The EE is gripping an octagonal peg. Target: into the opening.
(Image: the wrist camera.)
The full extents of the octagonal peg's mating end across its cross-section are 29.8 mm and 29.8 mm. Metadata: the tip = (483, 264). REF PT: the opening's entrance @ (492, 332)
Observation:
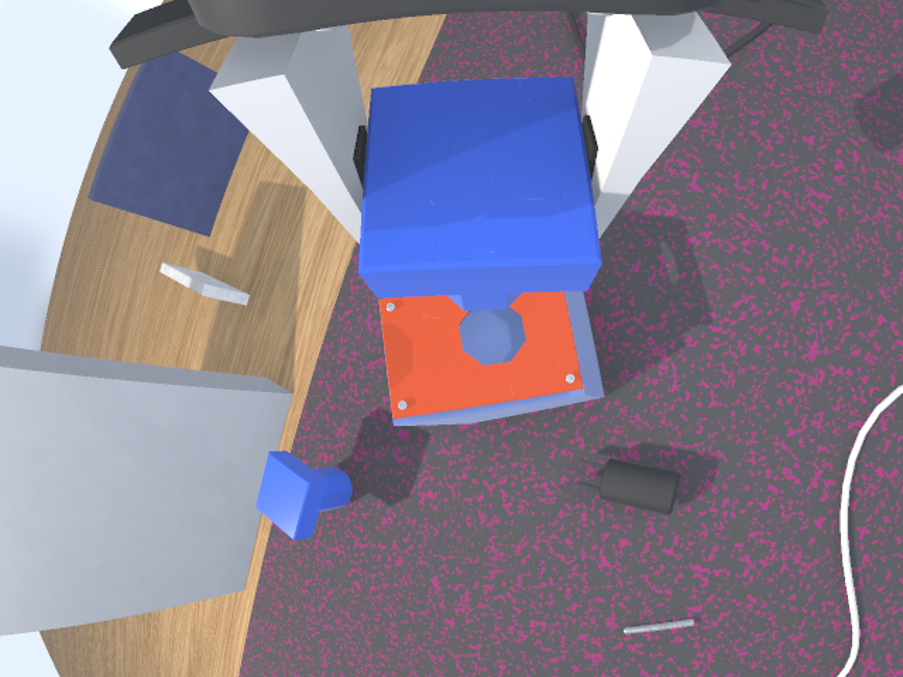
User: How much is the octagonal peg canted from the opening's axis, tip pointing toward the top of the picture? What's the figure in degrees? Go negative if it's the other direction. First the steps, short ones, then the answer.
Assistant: Tip at (483, 264)
50 mm back along its center line: (477, 179)
If it were straight, that would be at (477, 179)
The difference has a component of 0.0 px toward the bottom of the picture
At about 4.01 px/mm, that's 0.0 / 4.01 = 0.0 mm
Its rear end leans asin(0.0 / 50) = 0° that way
Answer: 0
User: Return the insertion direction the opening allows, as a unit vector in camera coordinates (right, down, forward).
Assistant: [0.09, 0.22, 0.97]
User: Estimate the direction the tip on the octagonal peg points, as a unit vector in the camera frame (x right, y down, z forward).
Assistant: [0.09, 0.22, 0.97]
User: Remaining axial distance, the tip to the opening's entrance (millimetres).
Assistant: Can't tell exactly from nearly end-on: roughly 76 to 101 mm. A look from the side would help.
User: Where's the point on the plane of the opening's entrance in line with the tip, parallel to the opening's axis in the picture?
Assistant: (488, 330)
